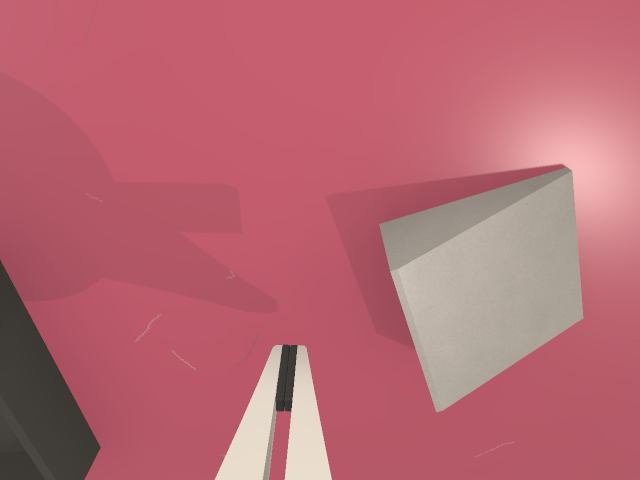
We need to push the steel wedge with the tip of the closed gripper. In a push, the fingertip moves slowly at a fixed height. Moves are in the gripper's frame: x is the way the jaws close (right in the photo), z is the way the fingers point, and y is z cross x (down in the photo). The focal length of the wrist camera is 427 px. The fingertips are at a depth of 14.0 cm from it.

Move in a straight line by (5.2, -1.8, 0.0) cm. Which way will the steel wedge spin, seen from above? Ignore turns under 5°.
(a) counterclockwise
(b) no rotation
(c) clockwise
b

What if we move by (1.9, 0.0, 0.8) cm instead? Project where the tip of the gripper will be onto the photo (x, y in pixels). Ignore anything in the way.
(347, 334)
